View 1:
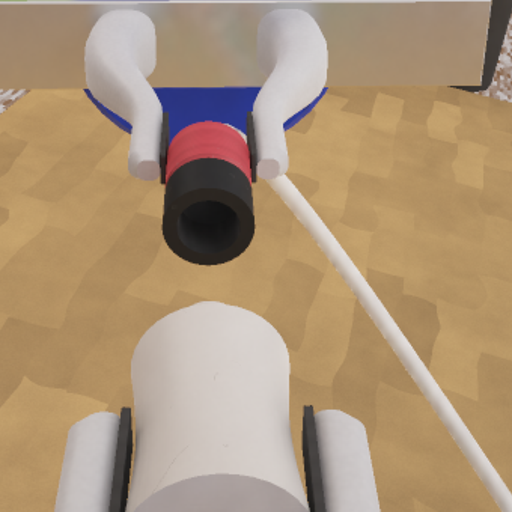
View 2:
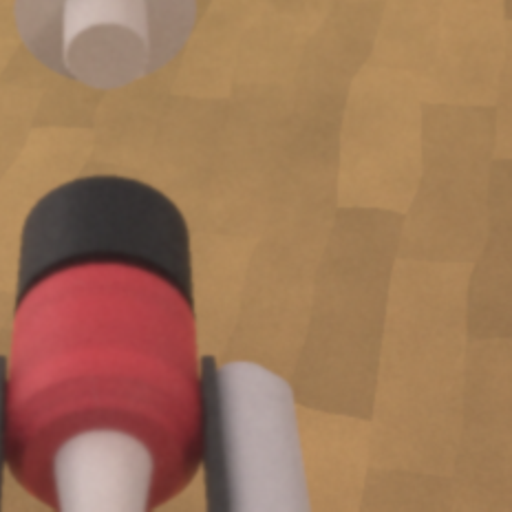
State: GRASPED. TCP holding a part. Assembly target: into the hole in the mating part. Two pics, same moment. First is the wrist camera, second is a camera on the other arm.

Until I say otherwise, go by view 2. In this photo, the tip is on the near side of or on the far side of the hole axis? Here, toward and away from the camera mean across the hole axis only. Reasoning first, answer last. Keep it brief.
View 2: tip at [106, 56], hole at [105, 242]
View 1: tip at [208, 327], hole at [208, 227]
Let g be the gap along the axis, d the offset away from view 2's camera, and s the offset to the right in view 2
s ≈ 0.0 mm
In view 2 it looks 19.1 mm out along the axis: 0.66 g - 0.75 d = 19.1
In view 1 it looks 13.4 mm out along the axis: 0.57 g + 0.82 d + 0.01 s = 13.4
Solving: g = 26.5 mm, d = -2.1 mm
Answer: Near side
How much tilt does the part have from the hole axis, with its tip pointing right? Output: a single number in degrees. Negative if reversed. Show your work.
Tip at [106, 56]
10 mm back along its center line: [105, 3]
If it were straight, that would be at [107, 6]
The difference has a component of 2.3 px left
At about 8.83 px/mm, that's 2.3 / 8.83 = 0.3 mm
Its tail end leans asin(0.3 / 10) = 2° that way, so its tip points right
Answer: 2
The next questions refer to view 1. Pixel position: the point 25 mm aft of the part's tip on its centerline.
[214, 470]
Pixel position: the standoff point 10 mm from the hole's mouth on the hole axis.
[208, 265]
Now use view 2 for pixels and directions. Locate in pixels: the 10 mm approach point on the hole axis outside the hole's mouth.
[105, 171]
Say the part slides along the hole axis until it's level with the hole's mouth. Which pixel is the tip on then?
[105, 224]
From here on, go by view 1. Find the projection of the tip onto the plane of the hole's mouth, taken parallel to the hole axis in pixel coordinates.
[208, 216]
